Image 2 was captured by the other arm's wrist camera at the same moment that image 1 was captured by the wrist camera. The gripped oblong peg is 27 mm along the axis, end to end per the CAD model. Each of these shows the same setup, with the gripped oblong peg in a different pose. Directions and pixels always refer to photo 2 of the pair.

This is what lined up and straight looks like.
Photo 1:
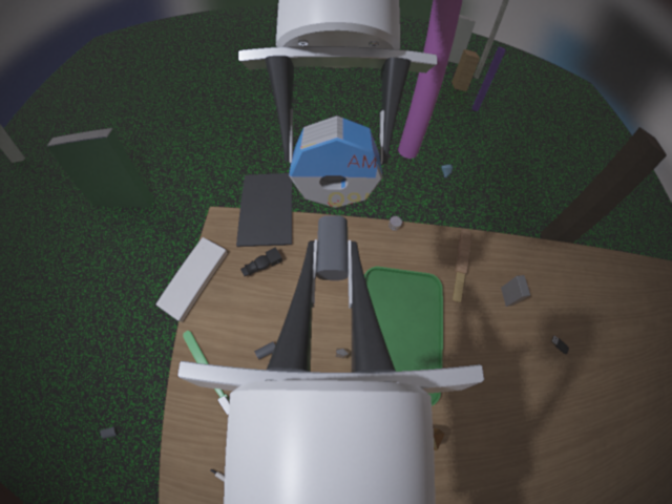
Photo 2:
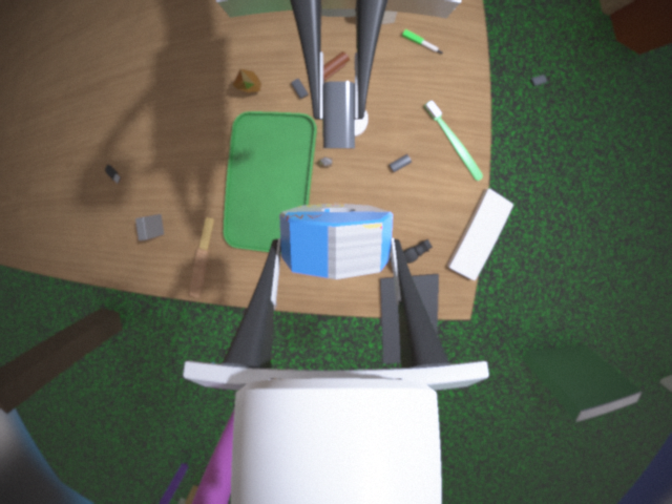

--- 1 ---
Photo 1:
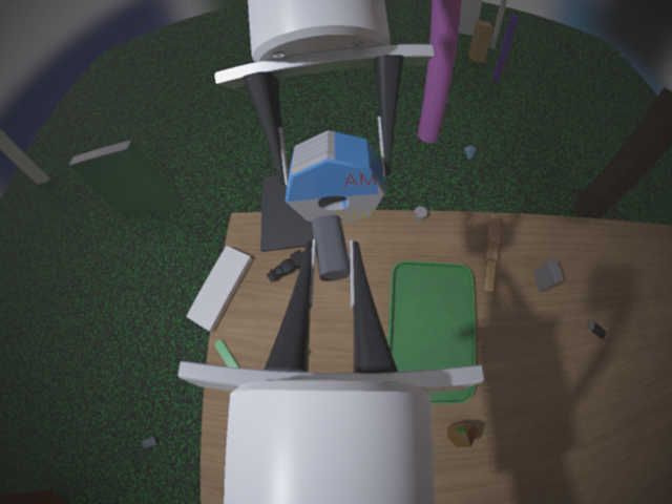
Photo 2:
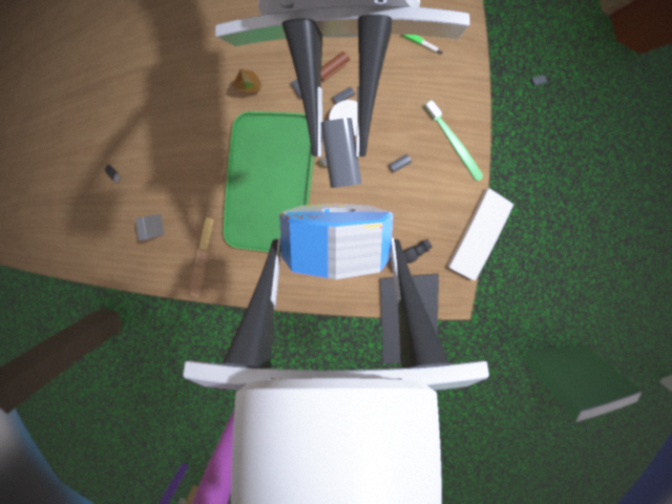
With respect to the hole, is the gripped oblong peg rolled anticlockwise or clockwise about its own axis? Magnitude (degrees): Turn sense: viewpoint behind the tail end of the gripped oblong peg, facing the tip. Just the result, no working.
5° clockwise
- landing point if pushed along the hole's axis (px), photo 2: [345, 210]
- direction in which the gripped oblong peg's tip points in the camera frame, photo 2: [0.15, 0.94, 0.30]

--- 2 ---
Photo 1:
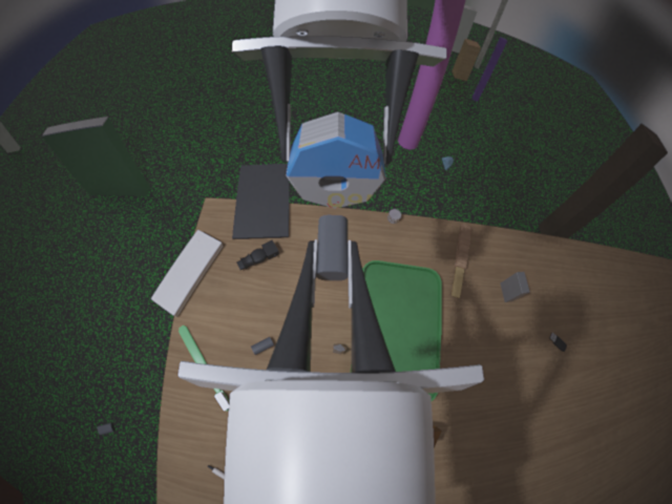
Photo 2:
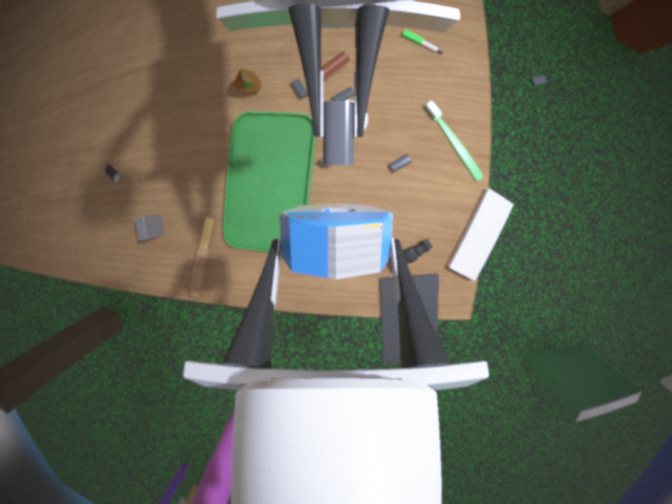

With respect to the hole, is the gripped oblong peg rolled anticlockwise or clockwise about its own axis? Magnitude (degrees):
1° anticlockwise
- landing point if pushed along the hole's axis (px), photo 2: [338, 208]
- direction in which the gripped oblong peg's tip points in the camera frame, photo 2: [-0.01, 0.96, 0.29]

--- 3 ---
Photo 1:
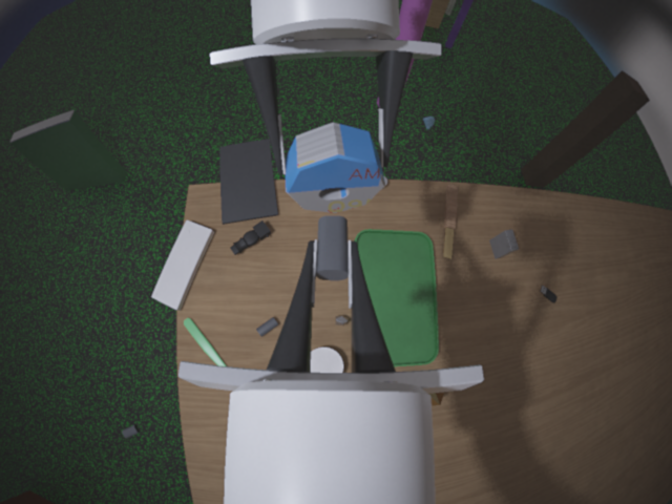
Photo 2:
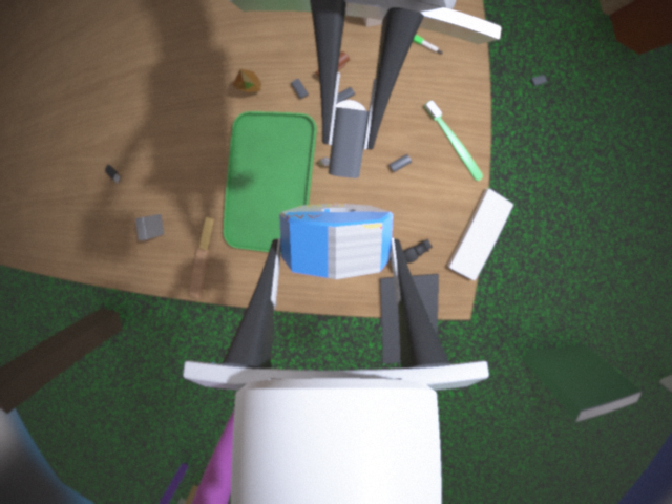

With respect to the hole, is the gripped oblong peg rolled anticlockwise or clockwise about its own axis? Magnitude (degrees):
0°
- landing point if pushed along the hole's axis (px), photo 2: [343, 209]
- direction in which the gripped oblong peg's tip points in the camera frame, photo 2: [-0.12, 0.87, 0.48]

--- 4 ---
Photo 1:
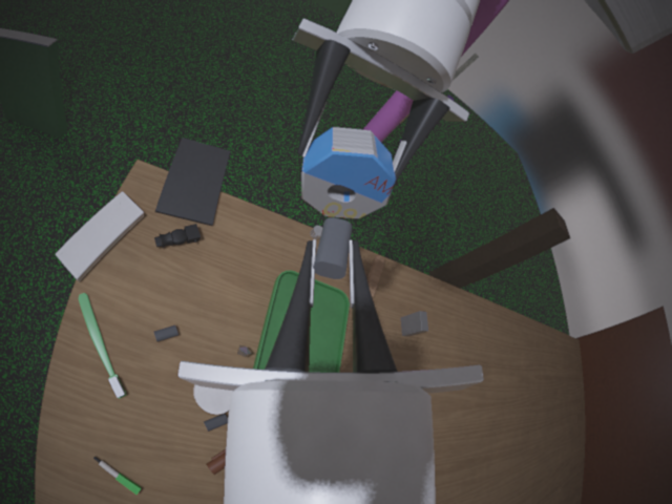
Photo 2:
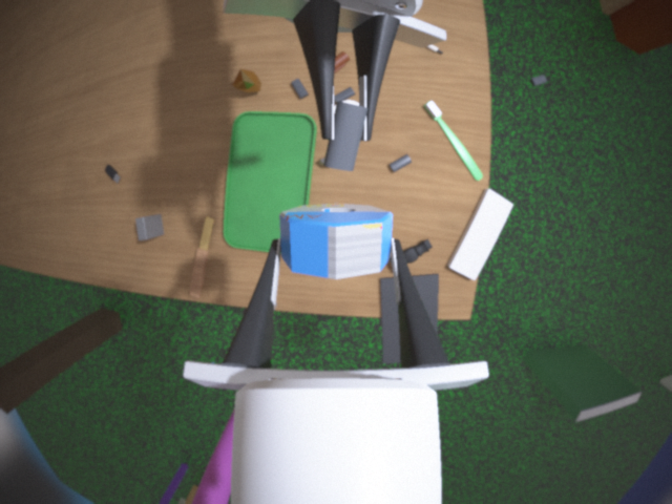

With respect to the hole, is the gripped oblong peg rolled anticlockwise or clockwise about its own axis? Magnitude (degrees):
16° anticlockwise
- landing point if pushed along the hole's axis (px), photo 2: [338, 208]
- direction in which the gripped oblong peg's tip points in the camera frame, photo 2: [-0.21, 0.88, 0.42]

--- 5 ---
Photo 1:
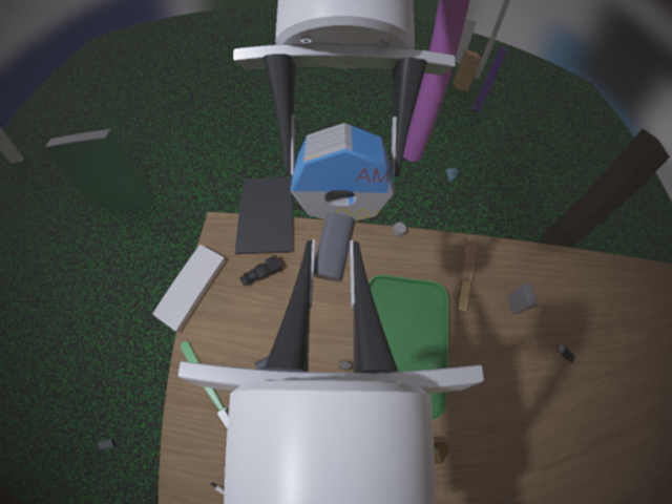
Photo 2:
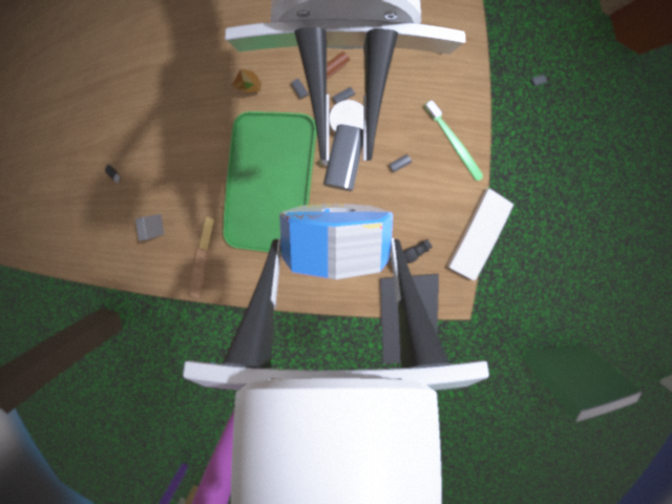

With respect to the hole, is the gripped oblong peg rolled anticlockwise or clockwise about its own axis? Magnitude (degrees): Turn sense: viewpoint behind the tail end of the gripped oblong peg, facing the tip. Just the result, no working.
2° clockwise
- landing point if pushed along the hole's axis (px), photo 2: [337, 208]
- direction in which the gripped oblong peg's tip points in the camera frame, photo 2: [-0.21, 0.98, 0.02]
